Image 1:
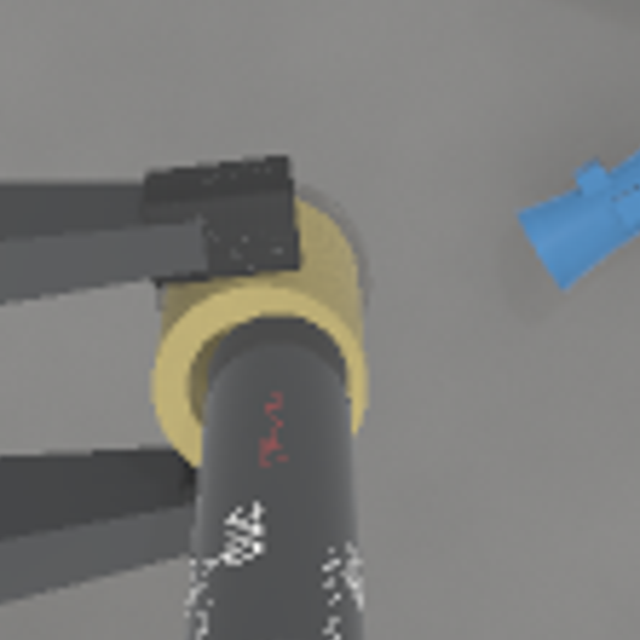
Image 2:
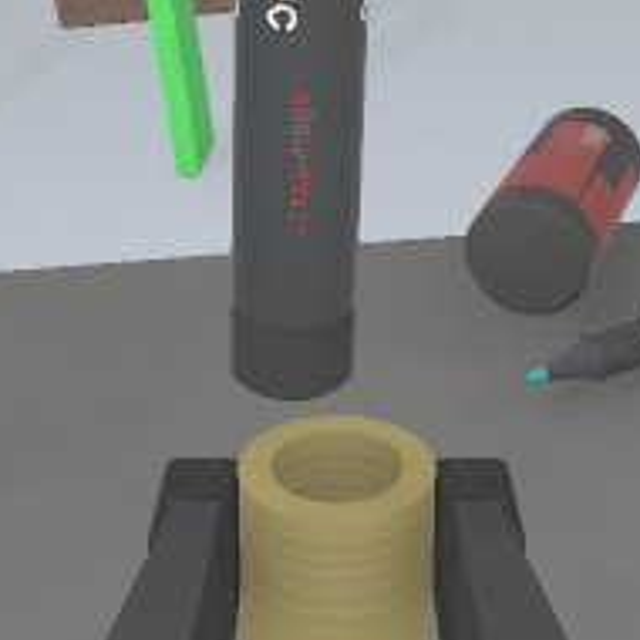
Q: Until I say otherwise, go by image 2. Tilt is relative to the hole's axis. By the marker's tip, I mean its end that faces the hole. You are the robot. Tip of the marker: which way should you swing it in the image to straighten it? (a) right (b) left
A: a
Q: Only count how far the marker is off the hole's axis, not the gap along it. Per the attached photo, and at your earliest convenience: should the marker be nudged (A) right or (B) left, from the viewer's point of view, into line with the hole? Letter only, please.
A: A
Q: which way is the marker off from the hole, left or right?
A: left
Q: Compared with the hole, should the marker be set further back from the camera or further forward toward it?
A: Further forward
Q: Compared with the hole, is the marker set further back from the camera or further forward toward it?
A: Further back
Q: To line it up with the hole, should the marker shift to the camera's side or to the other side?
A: the camera's side
